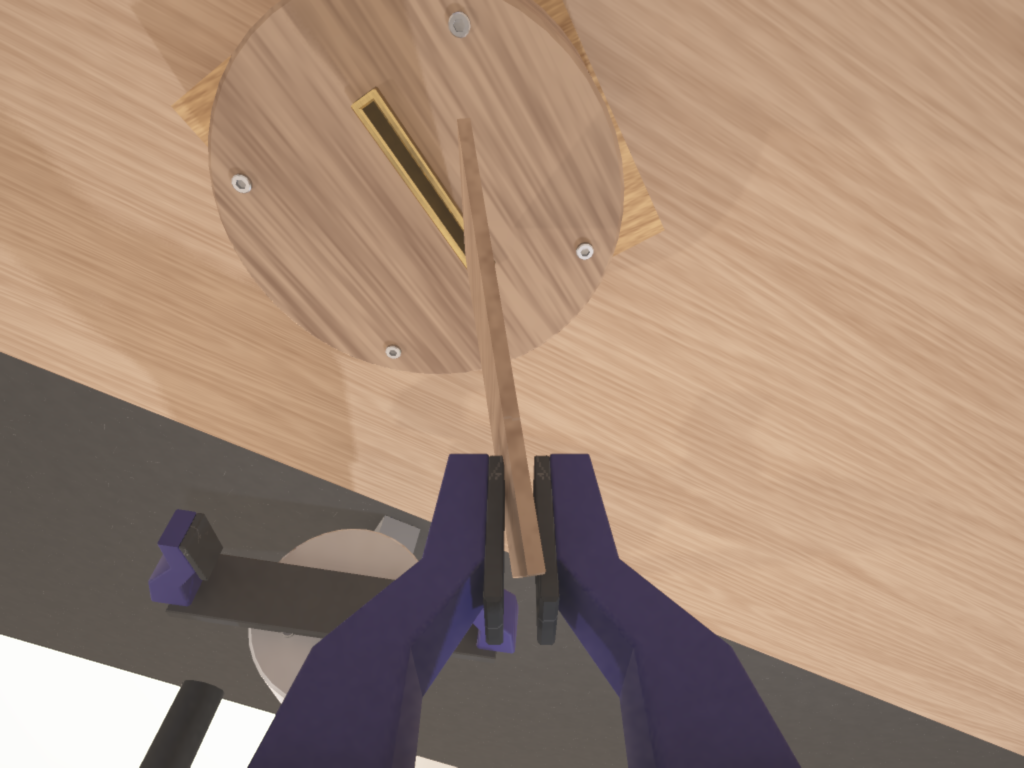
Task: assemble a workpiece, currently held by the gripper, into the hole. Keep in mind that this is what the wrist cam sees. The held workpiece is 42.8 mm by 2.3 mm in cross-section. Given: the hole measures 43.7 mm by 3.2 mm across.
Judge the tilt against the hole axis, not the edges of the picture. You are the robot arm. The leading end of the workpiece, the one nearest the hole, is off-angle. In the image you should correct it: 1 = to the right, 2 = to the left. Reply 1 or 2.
1

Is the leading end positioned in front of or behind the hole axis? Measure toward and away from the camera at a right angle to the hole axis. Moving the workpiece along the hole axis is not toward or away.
In front

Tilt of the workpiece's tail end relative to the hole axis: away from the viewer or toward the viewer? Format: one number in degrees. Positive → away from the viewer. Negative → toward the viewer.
28.2

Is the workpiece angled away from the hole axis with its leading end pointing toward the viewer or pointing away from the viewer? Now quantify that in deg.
Toward, 28.2 degrees

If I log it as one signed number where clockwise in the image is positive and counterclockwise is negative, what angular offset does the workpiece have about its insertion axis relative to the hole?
30.8°

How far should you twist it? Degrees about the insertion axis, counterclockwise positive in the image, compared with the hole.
+30.8

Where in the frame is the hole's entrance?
(429, 194)

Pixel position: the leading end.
(467, 200)

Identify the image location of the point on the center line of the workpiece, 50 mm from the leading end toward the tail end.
(504, 437)

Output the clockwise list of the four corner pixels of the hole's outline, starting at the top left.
(361, 109), (373, 101), (486, 265), (475, 271)

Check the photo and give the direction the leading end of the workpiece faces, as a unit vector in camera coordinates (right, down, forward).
[-0.15, -0.93, 0.32]

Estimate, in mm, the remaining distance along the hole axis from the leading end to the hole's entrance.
16 mm

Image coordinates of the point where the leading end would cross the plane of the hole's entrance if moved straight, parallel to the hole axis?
(471, 173)
